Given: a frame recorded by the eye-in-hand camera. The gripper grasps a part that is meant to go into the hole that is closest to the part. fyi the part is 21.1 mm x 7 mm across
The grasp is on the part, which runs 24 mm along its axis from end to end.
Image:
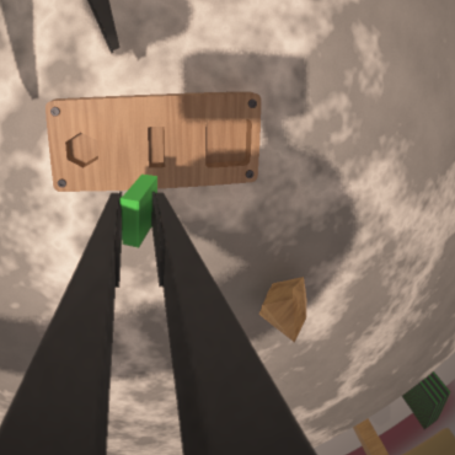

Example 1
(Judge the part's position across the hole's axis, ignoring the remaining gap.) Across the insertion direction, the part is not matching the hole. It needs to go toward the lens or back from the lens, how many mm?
Toward the lens, 9.5 mm.

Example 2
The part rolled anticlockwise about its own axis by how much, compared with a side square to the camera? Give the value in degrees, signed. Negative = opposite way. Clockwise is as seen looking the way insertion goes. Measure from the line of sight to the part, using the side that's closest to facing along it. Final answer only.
30

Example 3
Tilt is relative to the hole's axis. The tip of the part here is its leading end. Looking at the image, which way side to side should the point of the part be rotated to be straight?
Left

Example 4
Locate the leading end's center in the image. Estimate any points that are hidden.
(149, 196)

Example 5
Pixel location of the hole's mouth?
(156, 147)

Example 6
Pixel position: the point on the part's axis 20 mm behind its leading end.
(133, 219)

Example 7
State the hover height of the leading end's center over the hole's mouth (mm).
40.3 mm

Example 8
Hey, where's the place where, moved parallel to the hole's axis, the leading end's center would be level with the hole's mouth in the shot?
(145, 166)
